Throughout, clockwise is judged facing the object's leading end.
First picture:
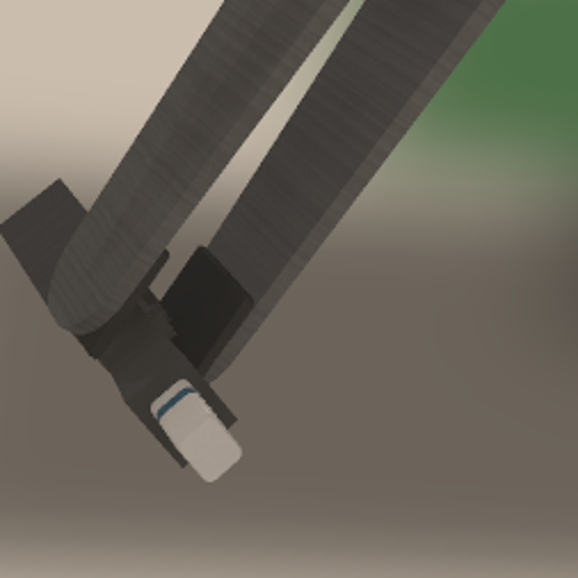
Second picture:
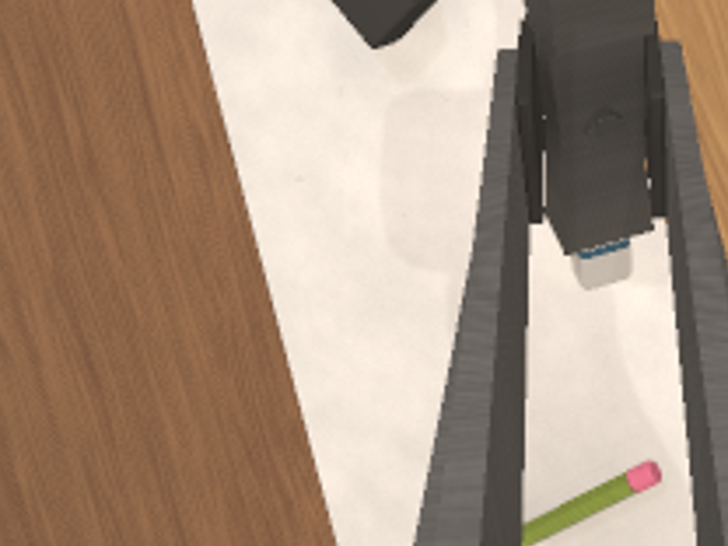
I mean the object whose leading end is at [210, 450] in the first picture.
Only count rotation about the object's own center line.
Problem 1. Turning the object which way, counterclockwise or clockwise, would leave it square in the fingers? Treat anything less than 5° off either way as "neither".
Counterclockwise
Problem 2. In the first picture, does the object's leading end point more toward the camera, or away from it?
Toward
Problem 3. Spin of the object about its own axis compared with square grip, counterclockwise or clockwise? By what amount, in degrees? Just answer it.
Clockwise, 19°
